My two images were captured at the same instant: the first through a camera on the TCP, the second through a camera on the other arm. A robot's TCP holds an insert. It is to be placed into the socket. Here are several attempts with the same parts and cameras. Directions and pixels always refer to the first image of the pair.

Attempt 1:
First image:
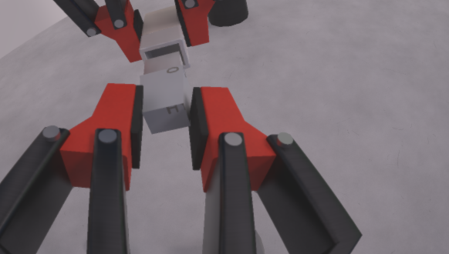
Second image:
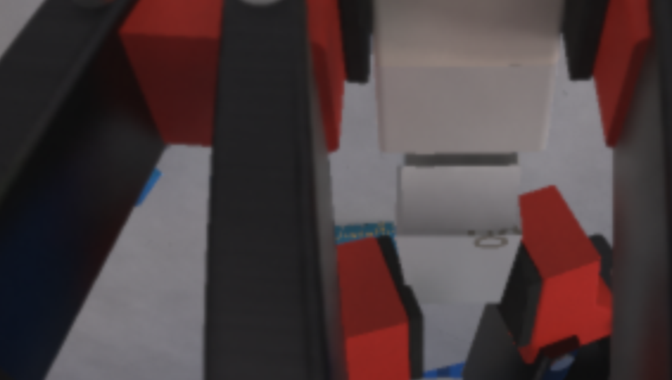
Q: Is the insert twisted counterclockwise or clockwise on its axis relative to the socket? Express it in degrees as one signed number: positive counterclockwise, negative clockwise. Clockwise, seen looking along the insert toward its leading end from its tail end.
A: 0
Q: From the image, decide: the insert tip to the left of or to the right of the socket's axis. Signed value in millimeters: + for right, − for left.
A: 0

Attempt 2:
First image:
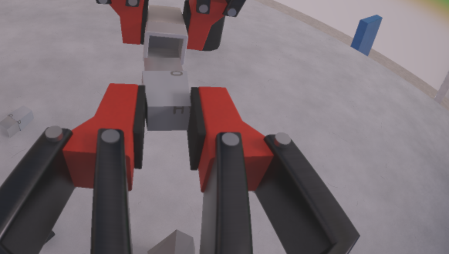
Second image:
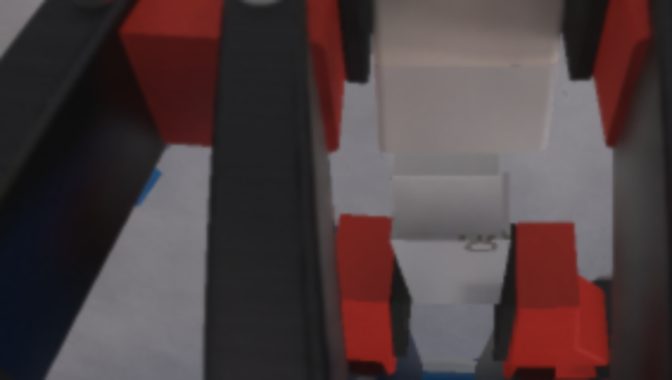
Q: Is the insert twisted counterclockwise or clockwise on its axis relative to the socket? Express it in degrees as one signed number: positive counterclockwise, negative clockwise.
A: 3
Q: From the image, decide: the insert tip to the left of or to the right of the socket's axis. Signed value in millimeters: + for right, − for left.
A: -2

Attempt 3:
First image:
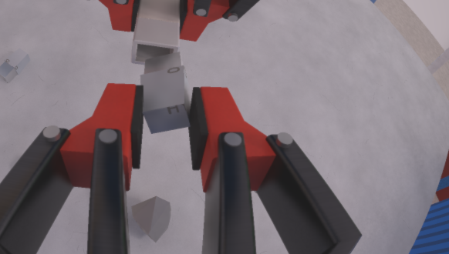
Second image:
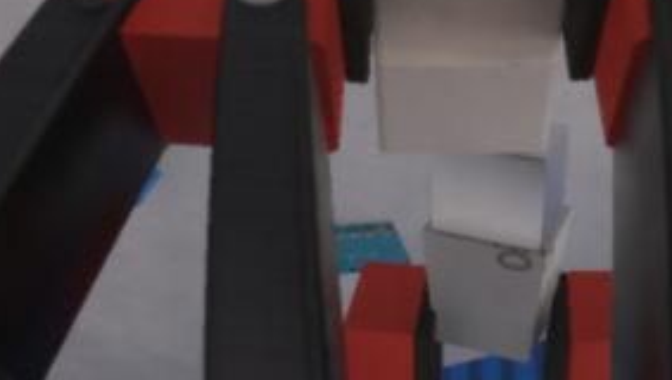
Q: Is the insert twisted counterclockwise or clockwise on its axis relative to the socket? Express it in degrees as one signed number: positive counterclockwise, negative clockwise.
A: 24
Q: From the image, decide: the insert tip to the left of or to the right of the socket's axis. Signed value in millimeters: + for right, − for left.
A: 6

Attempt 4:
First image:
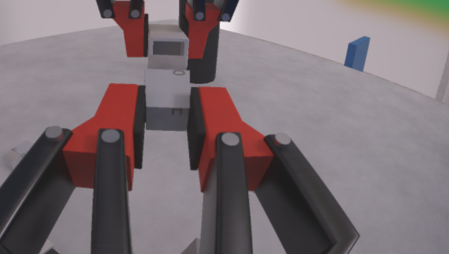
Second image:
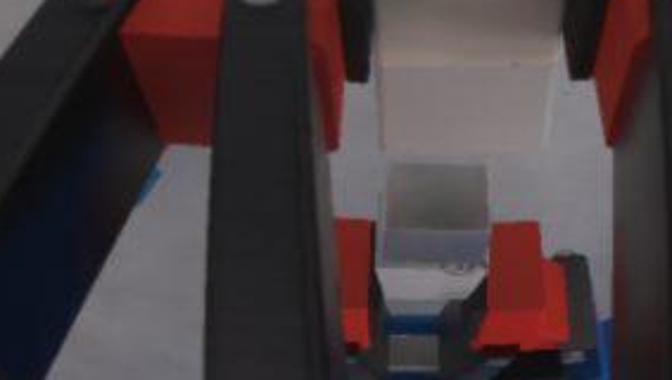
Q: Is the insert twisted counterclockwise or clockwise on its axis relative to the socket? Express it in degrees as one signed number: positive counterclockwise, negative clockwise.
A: 0
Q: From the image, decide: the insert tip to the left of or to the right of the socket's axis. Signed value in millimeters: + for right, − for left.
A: -3
